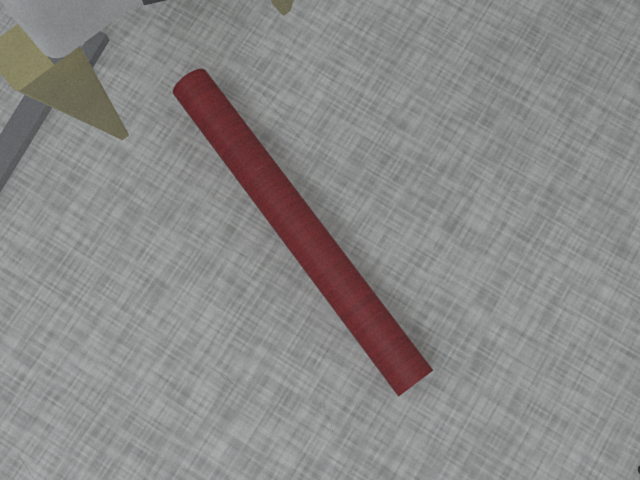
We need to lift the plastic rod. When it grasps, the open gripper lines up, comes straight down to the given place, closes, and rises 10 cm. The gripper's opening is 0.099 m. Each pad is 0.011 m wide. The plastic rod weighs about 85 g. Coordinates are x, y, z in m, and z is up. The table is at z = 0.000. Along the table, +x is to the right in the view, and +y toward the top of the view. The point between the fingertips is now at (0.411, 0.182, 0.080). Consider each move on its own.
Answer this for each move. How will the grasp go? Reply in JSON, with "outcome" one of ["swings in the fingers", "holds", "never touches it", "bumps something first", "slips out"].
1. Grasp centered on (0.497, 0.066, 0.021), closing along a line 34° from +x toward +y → {"outcome": "slips out"}
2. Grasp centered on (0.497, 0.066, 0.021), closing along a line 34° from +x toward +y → {"outcome": "slips out"}
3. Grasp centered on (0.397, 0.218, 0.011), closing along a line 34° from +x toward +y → {"outcome": "never touches it"}
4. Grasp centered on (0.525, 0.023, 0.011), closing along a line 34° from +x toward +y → {"outcome": "never touches it"}
